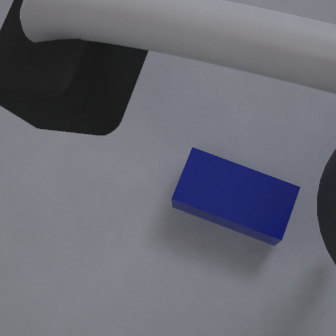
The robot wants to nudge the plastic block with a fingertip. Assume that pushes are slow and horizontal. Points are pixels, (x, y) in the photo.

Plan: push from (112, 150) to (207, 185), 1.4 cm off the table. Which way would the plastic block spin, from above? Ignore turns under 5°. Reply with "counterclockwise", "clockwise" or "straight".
straight
